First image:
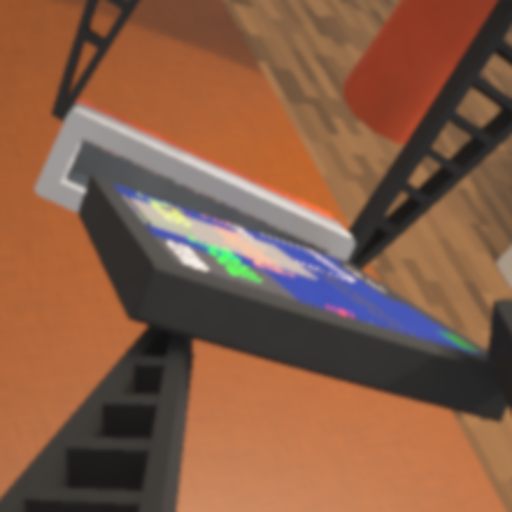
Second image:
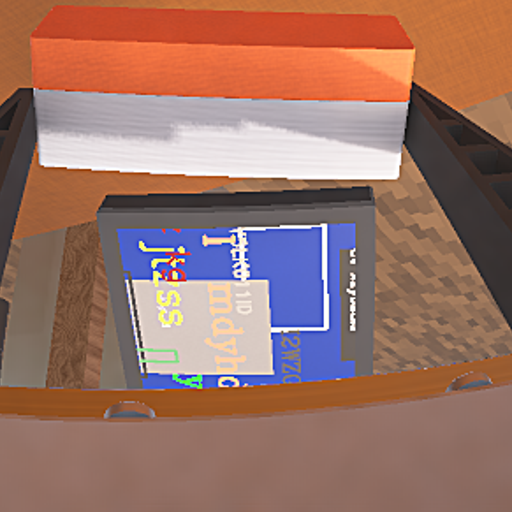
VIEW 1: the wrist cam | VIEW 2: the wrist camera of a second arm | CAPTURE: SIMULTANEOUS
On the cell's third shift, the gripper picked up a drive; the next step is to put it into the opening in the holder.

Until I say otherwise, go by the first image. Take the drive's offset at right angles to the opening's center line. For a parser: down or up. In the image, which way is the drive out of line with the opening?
down

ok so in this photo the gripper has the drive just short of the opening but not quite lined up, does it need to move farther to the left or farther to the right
farther to the left

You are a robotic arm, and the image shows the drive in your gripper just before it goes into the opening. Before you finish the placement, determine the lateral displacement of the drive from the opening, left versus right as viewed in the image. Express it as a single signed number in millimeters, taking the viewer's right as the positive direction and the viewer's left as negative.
+3 mm

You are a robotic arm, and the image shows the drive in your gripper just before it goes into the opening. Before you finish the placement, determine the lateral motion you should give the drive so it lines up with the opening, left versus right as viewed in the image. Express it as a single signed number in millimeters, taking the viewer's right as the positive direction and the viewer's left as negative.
-3 mm

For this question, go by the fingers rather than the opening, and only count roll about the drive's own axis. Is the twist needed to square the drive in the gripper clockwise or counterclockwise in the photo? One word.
counterclockwise

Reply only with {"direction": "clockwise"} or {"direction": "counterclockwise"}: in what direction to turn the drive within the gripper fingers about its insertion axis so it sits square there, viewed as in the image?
{"direction": "counterclockwise"}

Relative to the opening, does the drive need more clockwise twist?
Yes.

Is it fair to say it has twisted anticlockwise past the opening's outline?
Yes

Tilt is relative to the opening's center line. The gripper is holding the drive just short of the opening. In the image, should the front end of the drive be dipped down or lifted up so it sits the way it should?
up

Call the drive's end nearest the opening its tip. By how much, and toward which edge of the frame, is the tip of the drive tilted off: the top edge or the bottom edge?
2° toward the bottom edge

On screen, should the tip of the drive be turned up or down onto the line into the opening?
up

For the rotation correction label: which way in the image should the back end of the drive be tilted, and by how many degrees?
Left, 8°

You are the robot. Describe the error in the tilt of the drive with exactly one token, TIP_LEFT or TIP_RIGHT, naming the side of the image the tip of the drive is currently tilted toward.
TIP_LEFT

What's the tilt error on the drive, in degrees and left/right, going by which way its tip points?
8° left
